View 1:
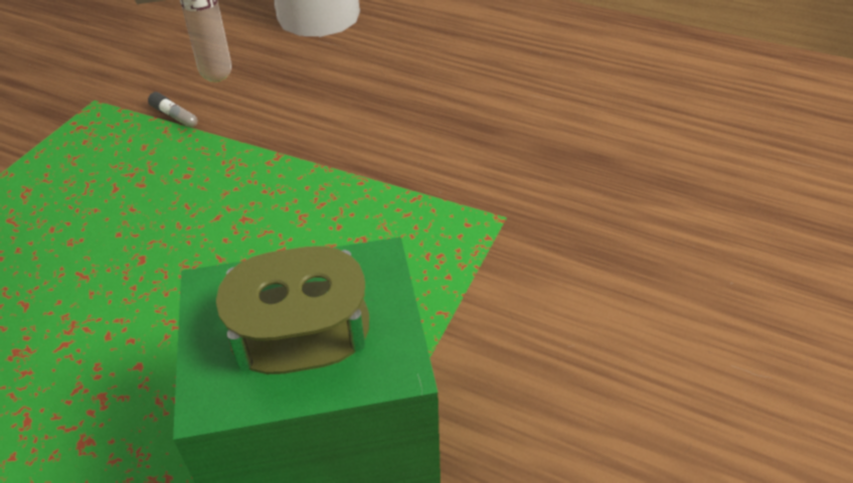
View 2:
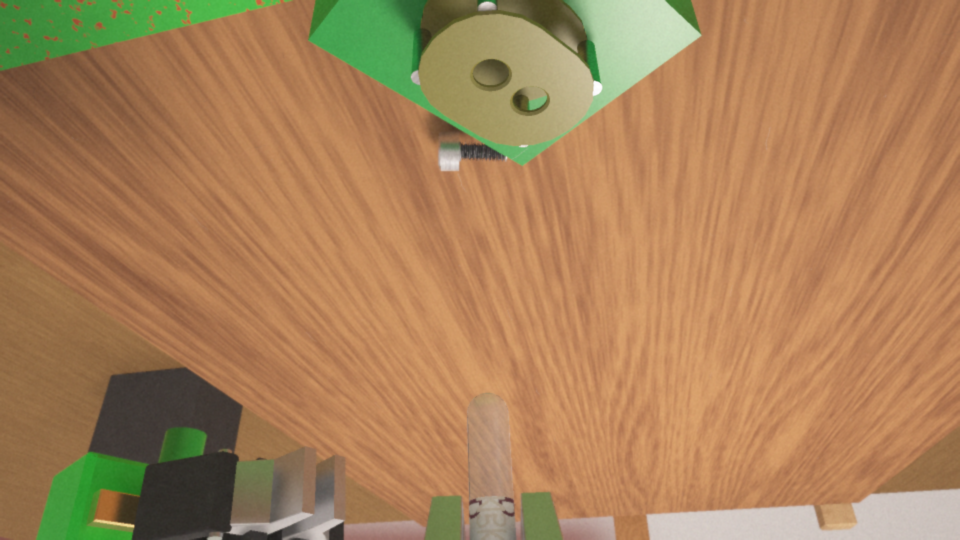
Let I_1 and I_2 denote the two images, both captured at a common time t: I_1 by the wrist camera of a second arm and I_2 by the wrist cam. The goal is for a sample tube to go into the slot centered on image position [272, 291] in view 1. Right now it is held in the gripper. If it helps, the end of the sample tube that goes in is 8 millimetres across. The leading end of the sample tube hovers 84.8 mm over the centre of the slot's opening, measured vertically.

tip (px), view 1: (217, 79)
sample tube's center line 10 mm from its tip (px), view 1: (208, 42)
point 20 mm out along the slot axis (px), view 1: (261, 249)
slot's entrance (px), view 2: (491, 75)
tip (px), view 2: (486, 394)
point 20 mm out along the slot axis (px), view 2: (493, 132)
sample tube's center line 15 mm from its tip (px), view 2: (490, 472)
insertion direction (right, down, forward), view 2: [-0.01, -0.85, 0.53]
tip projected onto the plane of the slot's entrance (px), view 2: (479, 88)
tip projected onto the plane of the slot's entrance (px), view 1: (275, 303)

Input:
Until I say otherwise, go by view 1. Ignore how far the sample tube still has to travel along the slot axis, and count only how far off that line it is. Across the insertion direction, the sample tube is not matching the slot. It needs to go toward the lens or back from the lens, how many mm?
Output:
Back from the lens, 5 mm.

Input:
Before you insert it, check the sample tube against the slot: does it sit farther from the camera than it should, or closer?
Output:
Closer

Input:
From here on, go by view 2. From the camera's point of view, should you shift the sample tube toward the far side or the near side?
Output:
The near side

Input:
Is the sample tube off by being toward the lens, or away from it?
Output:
Away from the lens, 4 mm.
